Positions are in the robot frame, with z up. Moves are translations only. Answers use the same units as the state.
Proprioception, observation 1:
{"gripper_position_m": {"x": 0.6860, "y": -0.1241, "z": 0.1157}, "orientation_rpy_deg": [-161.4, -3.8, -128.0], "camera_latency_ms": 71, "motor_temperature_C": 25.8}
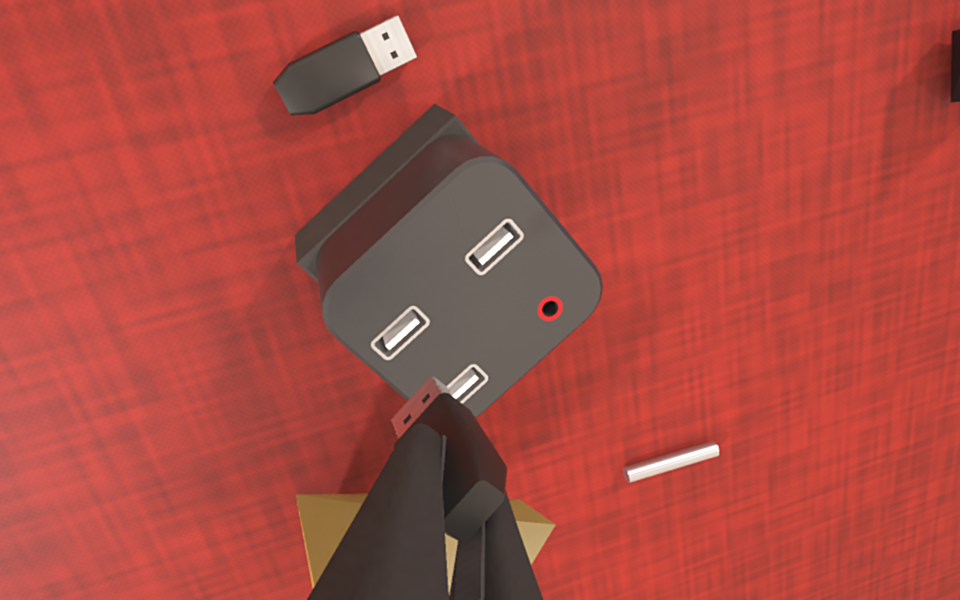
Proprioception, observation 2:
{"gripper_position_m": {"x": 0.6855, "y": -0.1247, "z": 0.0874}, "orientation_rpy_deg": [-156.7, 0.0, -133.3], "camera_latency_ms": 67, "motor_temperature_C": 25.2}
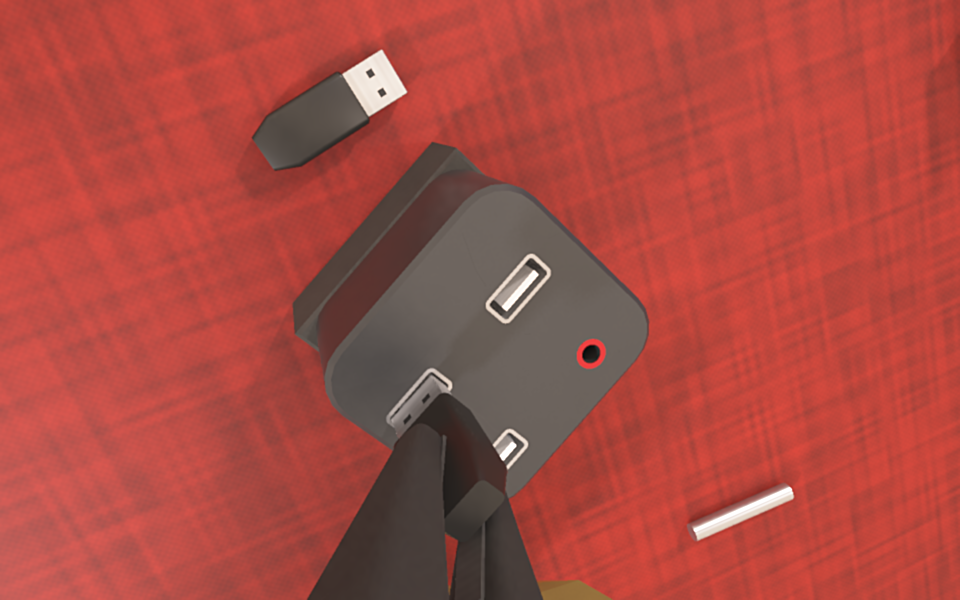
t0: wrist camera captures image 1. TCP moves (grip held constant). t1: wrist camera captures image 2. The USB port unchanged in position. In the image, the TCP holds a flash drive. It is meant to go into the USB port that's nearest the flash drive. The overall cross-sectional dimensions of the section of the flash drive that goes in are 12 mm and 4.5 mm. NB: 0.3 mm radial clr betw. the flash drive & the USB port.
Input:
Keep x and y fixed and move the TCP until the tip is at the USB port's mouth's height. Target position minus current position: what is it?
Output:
{"x": 0.0000, "y": 0.0000, "z": -0.0002}
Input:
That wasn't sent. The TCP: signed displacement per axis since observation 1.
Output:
{"x": -0.0005, "y": -0.0006, "z": -0.0283}
